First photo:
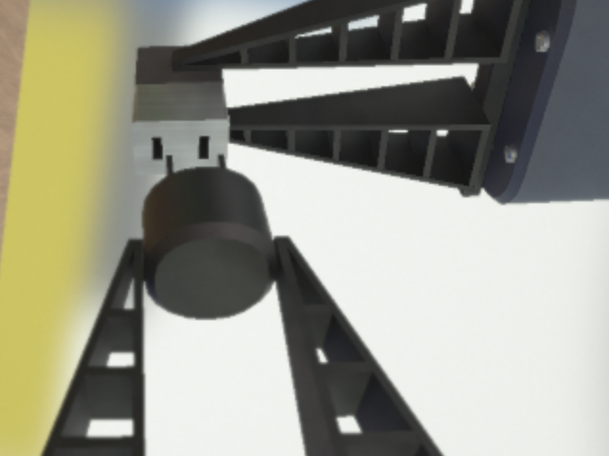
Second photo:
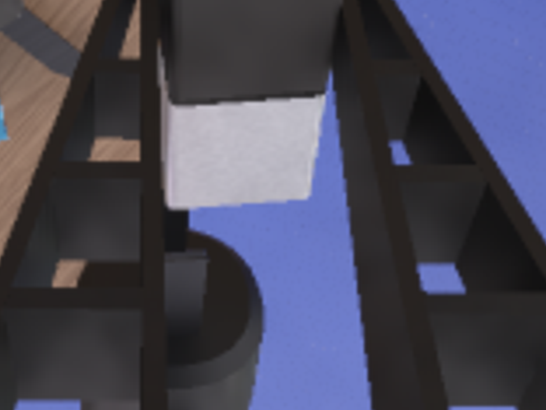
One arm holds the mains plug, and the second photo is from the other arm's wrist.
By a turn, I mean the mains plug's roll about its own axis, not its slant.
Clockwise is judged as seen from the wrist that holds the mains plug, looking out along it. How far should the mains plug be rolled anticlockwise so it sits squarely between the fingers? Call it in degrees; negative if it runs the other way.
0
